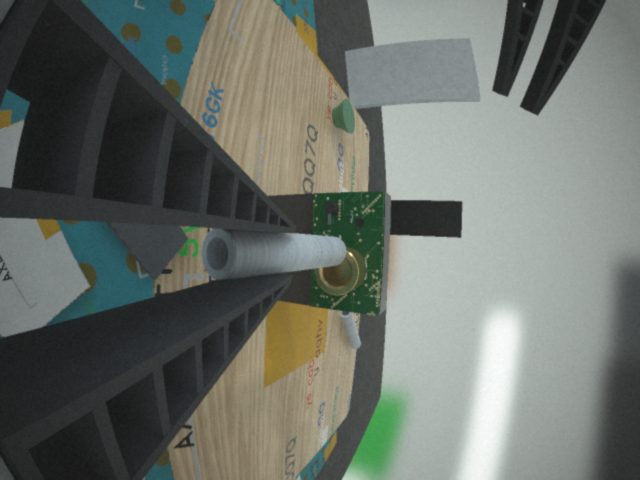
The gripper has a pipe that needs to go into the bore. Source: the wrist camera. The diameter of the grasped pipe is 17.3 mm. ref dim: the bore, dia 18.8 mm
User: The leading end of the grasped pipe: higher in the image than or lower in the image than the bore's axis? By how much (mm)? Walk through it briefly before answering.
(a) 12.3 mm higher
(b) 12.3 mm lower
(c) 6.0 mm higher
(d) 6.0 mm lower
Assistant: Tip at (332, 251), bore at (335, 271)
Gap along the axis ≈ 0.5 mm
Pushed straight in, it lands at (333, 251)
Its miss has a component of 20.6 px toward the top of the picture
Scale that way ≈ 1.68 px/mm
Offset = 20.6 / 1.68 = 12.3 mm
=> a

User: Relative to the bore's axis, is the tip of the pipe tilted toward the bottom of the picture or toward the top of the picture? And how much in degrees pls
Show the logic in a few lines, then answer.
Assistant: Tip at (332, 251)
50 mm back along its center line: (285, 252)
If it were straight, that would be at (288, 254)
The difference has a component of 2.8 px toward the top of the picture
At about 2.29 px/mm, that's 2.8 / 2.29 = 1.2 mm
Its back end leans asin(1.2 / 50) = 1° that way, so its tip points toward the bottom of the picture
=> Down, 1°

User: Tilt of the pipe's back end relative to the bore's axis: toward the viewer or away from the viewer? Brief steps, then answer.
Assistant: If it were straight, the pipe would be seen about 23° from end-on
It's seen about 25° from end-on
Its back end leans 25 - 23 = 2° away from the viewer, so its tip points toward the viewer
=> Away
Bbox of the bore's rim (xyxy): [321, 256, 350, 287]
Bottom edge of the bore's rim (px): (338, 287)
